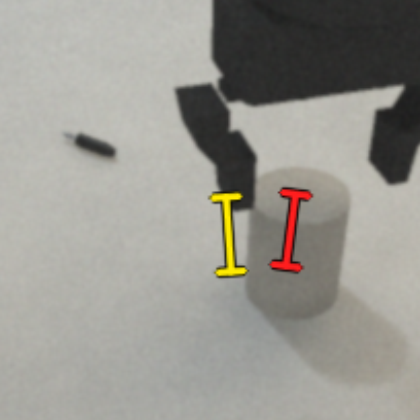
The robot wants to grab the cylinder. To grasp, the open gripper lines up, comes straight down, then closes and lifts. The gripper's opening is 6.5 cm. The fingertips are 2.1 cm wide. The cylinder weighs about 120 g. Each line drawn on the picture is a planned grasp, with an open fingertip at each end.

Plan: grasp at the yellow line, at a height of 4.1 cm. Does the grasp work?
No
